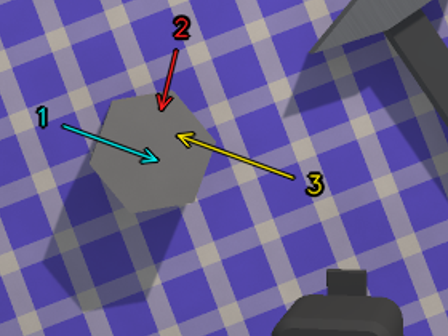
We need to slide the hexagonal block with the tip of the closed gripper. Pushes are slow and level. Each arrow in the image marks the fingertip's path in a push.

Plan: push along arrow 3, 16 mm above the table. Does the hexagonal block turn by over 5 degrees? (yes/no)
yes
